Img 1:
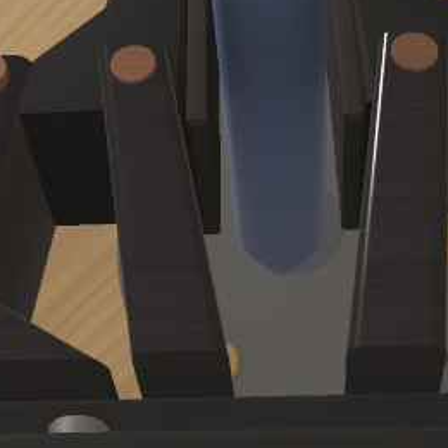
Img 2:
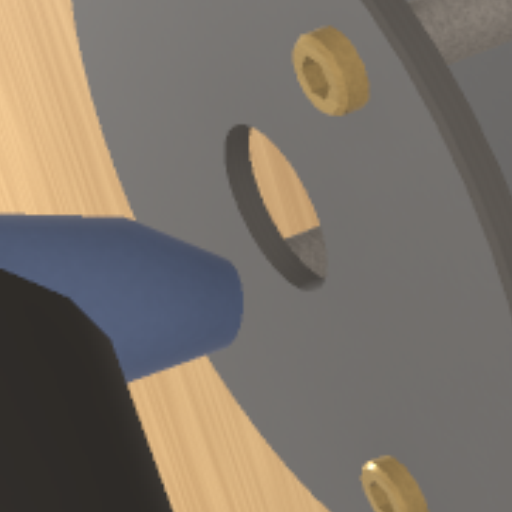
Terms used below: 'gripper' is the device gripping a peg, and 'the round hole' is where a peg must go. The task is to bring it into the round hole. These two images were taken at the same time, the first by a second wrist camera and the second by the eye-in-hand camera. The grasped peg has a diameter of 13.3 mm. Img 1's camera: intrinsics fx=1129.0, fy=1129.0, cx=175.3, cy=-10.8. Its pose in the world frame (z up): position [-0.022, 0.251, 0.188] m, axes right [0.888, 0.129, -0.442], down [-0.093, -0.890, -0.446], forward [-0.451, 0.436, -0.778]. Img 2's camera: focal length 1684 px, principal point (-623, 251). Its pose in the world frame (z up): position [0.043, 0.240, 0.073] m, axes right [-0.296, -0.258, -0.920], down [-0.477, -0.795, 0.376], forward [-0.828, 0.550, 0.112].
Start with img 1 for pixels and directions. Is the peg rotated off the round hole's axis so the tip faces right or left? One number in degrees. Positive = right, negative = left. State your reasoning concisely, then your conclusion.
Tip at (282, 253)
50 mm back along its center line: (271, 42)
If it were straight, that would be at (127, 142)
The difference has a component of 132.1 px right
At about 7.69 px/mm, that's 132.1 / 7.69 = 17.2 mm
Its back end leans asin(17.2 / 50) = 20° that way, so its tip points left
So: -20

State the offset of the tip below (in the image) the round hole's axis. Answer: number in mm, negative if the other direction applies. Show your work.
Tip at (282, 253), round hole at (301, 228)
Gap along the axis ≈ 7.8 mm
Pushed straight in, it lands at (300, 266)
Its miss has a component of 37.1 px down in the image
Scale that way ≈ 6.14 px/mm
Offset = 37.1 / 6.14 = 6.0 mm
So: 6.0

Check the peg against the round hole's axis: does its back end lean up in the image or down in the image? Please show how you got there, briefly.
Tip at (282, 253)
50 mm back along its center line: (271, 42)
If it were straight, that would be at (127, 142)
The difference has a component of 88.0 px up in the image
At about 7.6 px/mm, that's 88.0 / 7.6 = 11.6 mm
Its back end leans asin(11.6 / 50) = 13° that way, so its tip points down in the image
So: up

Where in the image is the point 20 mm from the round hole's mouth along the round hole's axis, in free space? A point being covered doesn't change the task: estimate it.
(253, 190)

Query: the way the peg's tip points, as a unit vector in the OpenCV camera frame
[0.09, 0.68, 0.73]

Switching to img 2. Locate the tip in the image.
(219, 303)

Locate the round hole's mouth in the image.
(273, 208)

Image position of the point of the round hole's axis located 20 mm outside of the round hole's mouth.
(34, 300)

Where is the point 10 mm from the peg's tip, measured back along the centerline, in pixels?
(92, 300)

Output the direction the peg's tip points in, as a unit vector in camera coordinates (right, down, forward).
[1.00, 0.03, 0.00]

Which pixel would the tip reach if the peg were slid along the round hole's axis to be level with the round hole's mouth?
(317, 266)
